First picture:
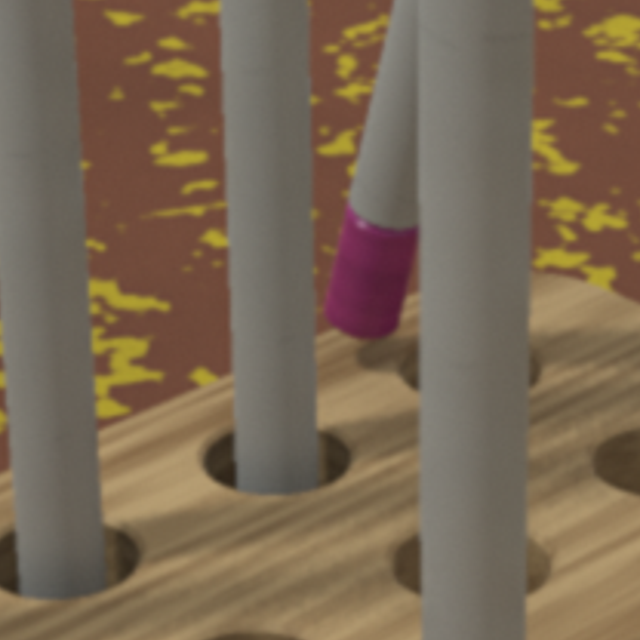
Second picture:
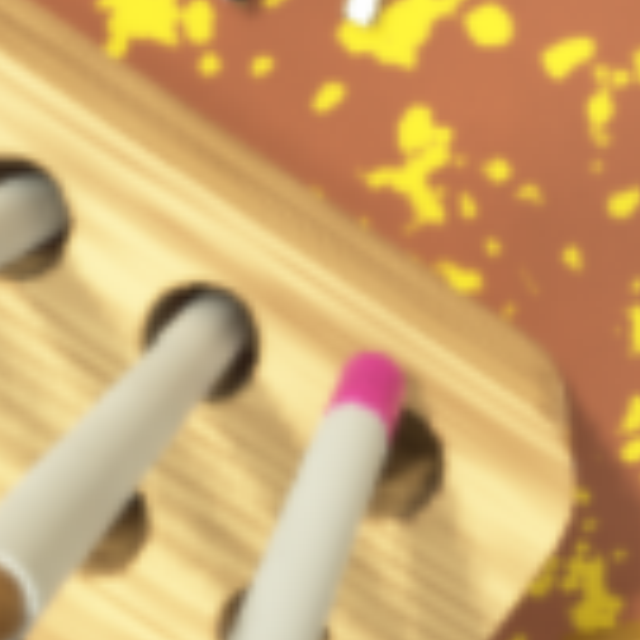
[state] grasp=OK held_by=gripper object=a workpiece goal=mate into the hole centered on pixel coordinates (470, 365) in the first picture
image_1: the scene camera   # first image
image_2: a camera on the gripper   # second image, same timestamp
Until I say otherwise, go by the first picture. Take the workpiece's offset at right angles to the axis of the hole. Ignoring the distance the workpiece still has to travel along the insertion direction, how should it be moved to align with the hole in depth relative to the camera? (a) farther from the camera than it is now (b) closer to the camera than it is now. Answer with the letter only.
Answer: b

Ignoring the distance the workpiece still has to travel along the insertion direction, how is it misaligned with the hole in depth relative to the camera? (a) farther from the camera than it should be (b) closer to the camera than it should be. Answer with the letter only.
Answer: a

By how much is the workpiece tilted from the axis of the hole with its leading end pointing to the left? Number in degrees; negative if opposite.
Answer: 11.9

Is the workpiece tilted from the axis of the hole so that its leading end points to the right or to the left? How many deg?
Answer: left, 11.9°

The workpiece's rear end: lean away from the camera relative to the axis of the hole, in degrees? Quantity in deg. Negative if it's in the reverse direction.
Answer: -8.5

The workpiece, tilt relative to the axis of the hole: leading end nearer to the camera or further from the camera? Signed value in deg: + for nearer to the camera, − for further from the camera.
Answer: -8.5
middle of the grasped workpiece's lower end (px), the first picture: x=359, y=322
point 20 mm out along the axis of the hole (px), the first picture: x=471, y=188
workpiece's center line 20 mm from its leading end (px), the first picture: x=398, y=162
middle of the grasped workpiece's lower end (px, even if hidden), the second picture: x=374, y=379
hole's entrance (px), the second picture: x=385, y=465
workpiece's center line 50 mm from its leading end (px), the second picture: x=288, y=606
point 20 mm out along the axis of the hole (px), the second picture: x=373, y=511
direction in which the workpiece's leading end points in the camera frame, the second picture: [0.18, -0.56, 0.81]
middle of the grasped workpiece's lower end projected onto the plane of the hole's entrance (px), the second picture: x=376, y=372
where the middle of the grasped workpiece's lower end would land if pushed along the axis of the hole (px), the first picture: x=360, y=358

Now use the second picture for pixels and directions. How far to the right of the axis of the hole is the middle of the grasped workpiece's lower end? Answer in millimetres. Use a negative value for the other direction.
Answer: -1.1

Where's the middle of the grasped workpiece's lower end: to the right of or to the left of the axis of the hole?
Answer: left
